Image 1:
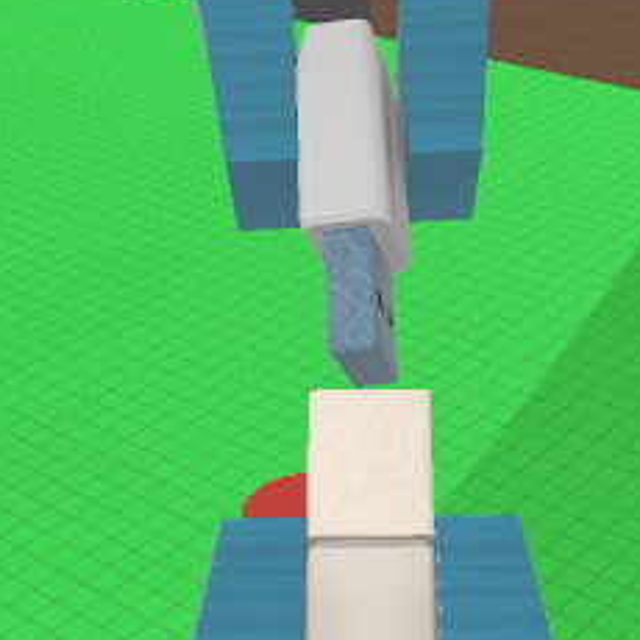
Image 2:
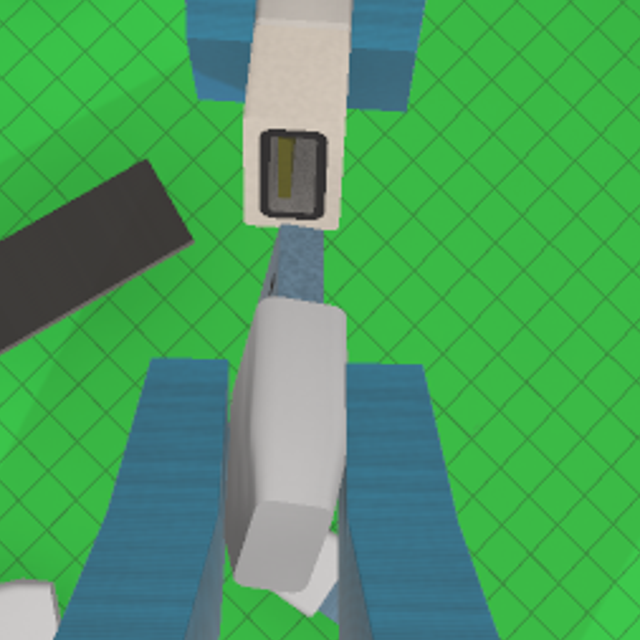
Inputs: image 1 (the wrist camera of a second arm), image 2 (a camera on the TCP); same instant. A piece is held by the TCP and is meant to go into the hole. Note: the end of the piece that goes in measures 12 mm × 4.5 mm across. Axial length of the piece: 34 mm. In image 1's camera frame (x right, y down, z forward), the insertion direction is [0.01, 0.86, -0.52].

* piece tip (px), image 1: (365, 368)
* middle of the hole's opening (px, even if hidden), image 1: (369, 433)
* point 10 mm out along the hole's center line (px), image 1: (368, 334)
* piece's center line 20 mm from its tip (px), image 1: (354, 174)
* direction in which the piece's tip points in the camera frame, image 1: [0.06, 0.93, -0.36]
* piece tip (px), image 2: (290, 266)
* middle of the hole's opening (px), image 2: (292, 176)
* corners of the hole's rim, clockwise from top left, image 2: (270, 136), (317, 138), (314, 213), (269, 210)
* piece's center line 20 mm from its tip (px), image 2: (285, 420)
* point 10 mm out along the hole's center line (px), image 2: (285, 253)
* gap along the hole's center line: 9 mm
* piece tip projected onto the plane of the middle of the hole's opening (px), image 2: (295, 201)
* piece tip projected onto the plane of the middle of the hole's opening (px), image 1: (365, 452)
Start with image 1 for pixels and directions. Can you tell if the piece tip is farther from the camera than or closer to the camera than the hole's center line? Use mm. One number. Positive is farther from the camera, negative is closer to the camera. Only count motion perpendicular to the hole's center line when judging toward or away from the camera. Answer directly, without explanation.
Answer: 4
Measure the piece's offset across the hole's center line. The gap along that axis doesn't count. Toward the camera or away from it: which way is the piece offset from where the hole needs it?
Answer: Away
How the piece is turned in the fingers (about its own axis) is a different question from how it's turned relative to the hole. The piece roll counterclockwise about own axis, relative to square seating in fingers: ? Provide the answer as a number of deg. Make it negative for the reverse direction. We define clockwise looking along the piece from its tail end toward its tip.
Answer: -11
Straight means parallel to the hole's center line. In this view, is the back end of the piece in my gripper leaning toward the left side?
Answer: Yes
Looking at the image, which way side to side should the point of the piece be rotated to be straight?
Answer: Left
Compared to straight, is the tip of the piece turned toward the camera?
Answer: No
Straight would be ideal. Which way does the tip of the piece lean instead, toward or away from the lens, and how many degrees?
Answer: Away from the lens, 10°
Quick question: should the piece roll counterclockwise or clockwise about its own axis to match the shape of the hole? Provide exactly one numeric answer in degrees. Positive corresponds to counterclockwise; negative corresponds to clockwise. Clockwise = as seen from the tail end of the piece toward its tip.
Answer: 11
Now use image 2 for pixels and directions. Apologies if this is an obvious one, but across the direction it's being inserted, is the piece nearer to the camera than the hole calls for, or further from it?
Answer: further
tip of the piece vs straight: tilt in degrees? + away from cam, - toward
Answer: +10°
